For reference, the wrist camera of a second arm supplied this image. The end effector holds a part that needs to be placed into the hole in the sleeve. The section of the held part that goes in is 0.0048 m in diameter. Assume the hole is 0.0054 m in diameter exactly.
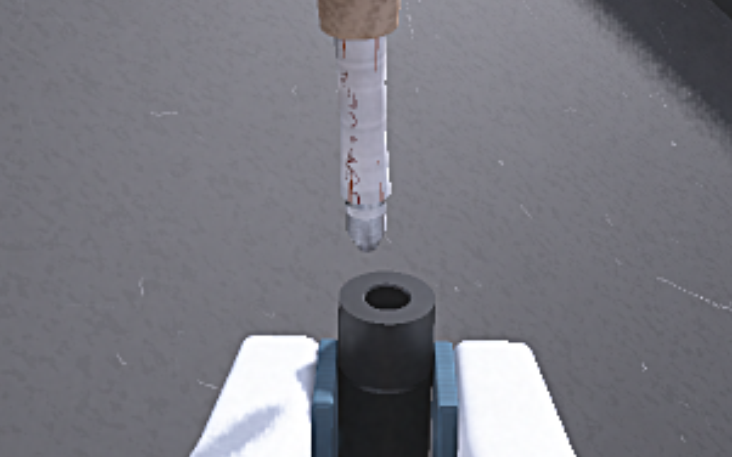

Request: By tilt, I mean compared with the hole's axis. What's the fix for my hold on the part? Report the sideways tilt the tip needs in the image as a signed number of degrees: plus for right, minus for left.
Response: -3°
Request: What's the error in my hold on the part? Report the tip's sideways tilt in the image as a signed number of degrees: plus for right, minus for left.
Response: 3°
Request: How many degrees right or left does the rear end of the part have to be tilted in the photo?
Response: 3° right.
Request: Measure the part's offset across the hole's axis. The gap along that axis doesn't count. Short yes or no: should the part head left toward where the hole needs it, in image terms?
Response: No
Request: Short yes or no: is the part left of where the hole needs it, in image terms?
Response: Yes
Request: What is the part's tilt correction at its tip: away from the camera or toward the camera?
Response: The tip needs 3° toward the camera.
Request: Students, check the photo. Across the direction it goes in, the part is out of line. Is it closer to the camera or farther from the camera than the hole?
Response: Farther
